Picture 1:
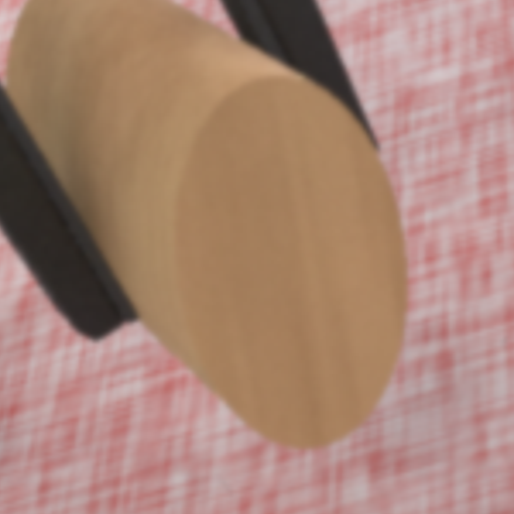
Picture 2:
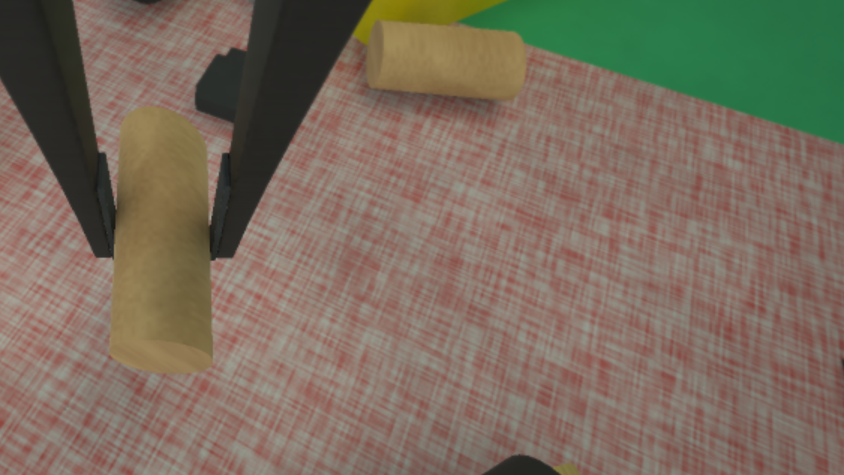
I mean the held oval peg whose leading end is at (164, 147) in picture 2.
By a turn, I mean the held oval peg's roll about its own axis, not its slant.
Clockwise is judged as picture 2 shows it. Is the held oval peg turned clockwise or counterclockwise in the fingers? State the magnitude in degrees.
Counterclockwise, 18 degrees
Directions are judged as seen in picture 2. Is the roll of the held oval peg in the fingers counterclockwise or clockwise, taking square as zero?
Counterclockwise
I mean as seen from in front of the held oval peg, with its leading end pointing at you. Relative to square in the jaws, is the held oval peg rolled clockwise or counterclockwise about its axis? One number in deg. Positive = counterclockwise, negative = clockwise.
-18
